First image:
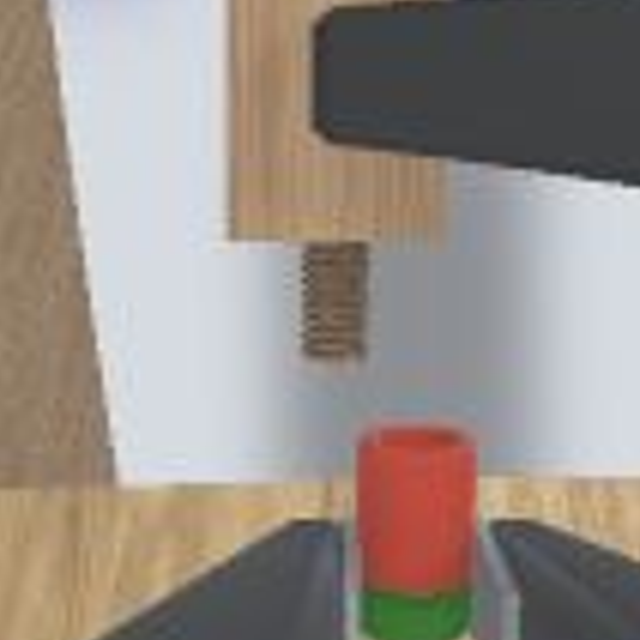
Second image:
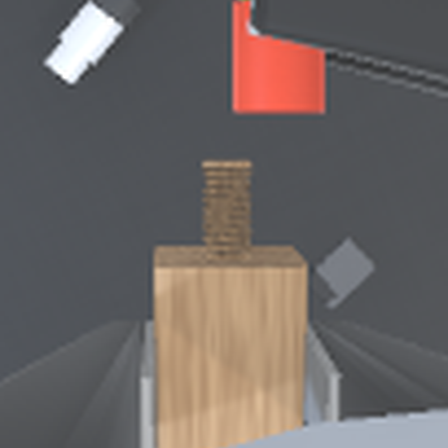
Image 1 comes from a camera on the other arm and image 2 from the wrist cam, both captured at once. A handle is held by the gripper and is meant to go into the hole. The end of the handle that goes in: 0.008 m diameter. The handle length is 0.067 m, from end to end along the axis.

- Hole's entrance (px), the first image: (417,439)
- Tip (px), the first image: (335,357)
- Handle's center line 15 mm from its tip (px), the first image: (335,226)
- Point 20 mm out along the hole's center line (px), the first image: (419,260)
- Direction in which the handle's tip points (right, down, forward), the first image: [0.00, 0.94, 0.34]
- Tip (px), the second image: (227,161)
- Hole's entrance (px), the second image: (279,111)
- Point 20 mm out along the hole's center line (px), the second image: (278,247)
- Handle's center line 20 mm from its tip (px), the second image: (227,288)
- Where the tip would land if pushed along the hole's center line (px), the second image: (227,110)
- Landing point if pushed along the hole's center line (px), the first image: (335,423)

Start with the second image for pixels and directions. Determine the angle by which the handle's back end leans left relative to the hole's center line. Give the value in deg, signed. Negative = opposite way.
0.0

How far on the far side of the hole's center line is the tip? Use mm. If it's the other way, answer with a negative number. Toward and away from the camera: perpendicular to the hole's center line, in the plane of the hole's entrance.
8

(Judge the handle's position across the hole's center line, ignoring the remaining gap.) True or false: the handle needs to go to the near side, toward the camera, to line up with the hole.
True

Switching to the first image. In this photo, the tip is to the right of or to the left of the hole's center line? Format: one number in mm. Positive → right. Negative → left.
-9

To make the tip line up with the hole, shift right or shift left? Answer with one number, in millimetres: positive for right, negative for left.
9
